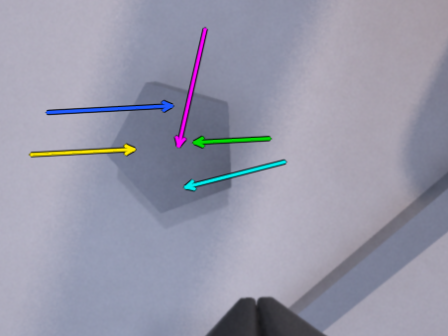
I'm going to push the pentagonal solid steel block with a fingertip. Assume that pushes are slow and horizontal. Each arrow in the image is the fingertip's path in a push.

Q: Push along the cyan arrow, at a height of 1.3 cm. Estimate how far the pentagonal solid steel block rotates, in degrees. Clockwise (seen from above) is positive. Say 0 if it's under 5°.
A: 47
